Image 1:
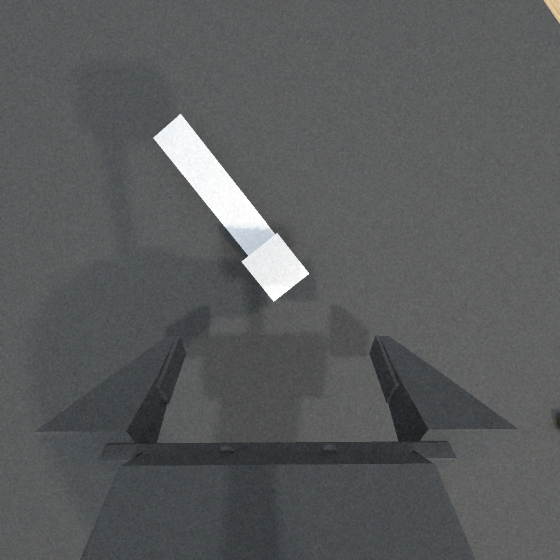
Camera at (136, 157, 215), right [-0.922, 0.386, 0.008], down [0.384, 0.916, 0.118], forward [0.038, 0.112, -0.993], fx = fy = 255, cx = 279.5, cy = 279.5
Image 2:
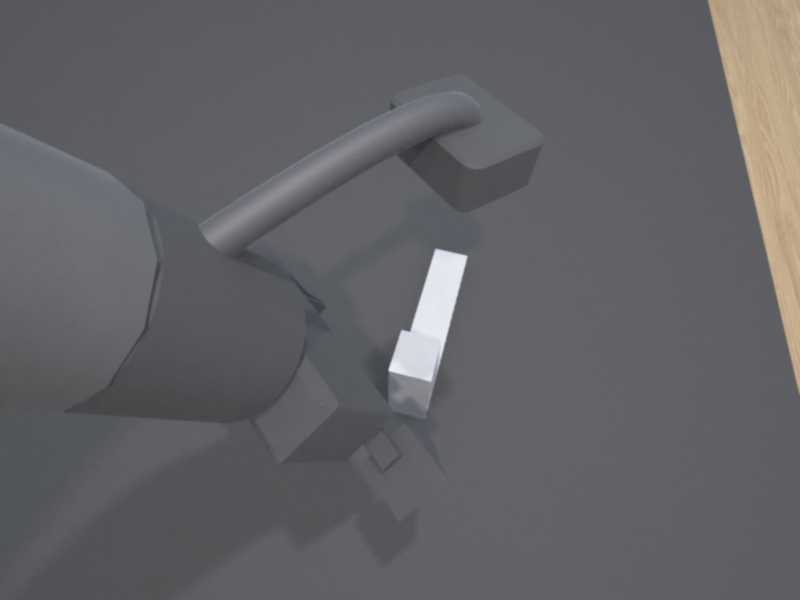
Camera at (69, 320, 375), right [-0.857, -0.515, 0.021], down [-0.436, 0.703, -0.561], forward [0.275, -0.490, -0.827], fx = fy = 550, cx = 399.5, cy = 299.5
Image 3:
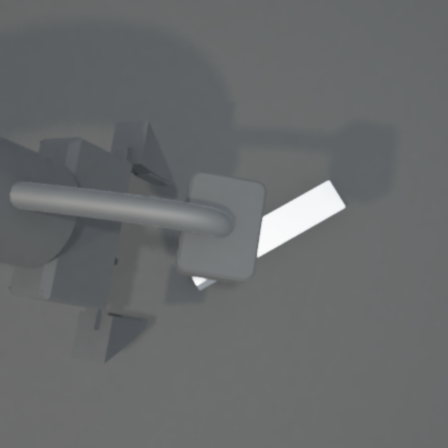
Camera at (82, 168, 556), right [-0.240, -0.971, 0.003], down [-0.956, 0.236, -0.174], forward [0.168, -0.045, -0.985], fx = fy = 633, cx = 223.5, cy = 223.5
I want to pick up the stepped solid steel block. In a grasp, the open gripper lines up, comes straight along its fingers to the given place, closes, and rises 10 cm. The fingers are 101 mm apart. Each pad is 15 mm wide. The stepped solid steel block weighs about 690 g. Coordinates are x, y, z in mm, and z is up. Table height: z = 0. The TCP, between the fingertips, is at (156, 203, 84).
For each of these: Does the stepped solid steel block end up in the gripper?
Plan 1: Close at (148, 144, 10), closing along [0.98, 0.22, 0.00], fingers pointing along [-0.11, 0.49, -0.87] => Yes.
